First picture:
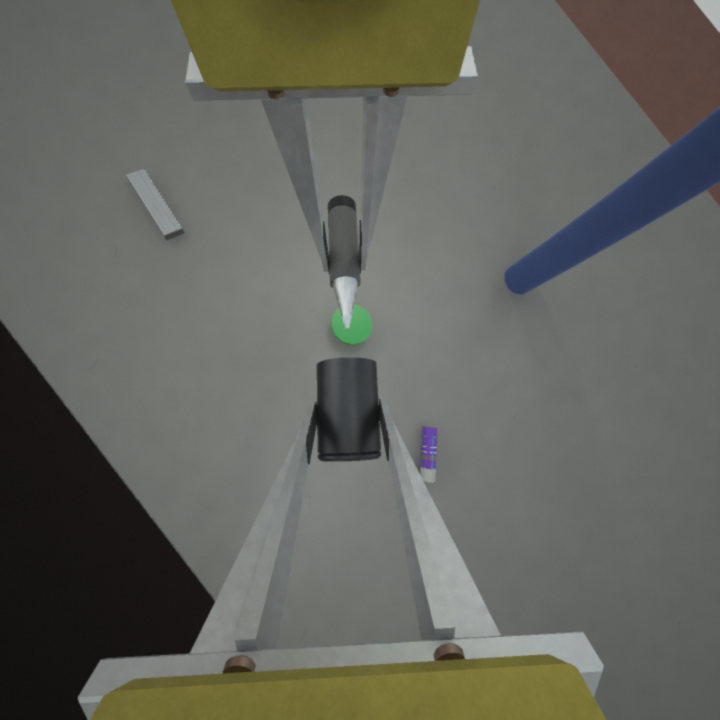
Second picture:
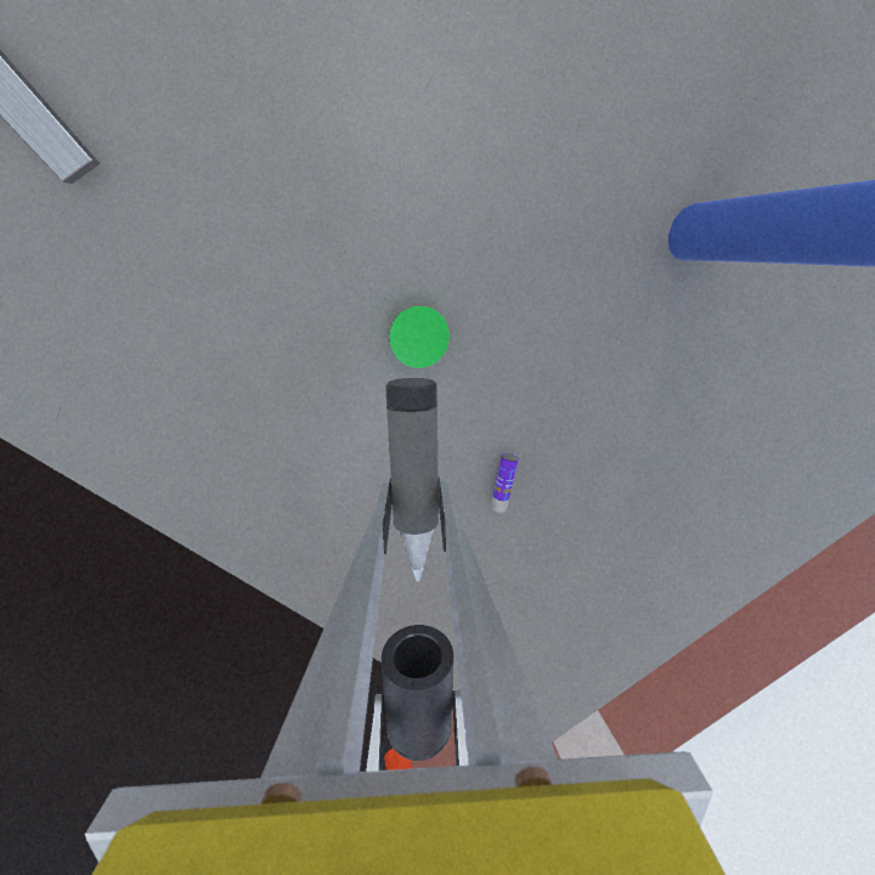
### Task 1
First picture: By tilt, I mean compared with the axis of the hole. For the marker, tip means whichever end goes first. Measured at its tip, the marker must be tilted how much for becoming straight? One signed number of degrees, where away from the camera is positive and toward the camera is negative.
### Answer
+3°
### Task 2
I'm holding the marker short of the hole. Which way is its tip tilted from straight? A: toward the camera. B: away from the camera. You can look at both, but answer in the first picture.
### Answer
A
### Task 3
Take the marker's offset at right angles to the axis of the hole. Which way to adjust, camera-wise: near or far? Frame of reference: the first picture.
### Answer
Near.
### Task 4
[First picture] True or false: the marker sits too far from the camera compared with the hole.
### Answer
True
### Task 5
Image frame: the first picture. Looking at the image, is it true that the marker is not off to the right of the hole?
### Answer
No
